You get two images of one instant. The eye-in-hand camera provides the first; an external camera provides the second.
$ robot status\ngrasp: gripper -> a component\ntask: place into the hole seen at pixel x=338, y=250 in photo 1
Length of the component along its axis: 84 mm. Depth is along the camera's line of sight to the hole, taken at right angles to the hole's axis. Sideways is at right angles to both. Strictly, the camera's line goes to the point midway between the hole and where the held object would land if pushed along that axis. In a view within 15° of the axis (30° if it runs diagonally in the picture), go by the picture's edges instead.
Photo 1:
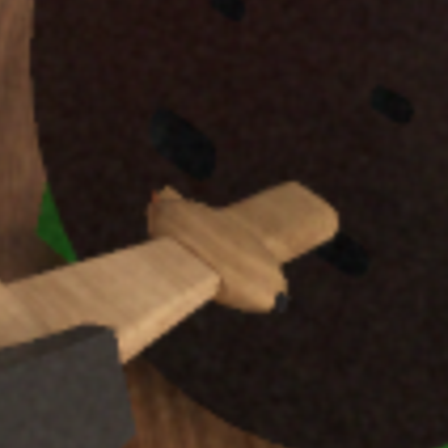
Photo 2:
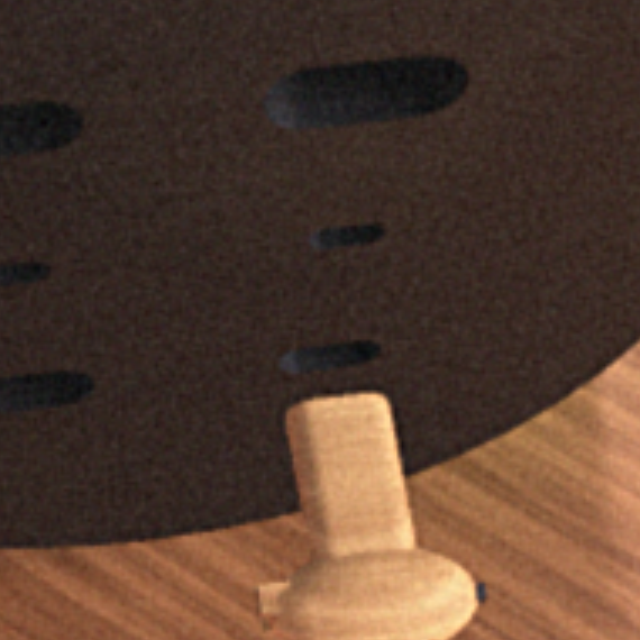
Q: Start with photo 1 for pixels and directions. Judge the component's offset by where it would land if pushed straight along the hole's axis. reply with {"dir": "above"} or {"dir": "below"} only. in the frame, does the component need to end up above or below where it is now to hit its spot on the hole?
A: {"dir": "below"}
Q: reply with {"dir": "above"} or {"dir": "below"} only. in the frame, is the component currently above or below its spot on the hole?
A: {"dir": "above"}
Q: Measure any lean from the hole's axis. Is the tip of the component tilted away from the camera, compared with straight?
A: No
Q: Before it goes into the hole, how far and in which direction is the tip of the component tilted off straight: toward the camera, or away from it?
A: 2° toward the camera
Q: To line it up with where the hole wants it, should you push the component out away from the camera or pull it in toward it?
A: Push out
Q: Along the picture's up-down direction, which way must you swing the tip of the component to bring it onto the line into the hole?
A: Downward
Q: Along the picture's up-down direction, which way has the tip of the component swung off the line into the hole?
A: Upward
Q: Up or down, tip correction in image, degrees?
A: Down 2°
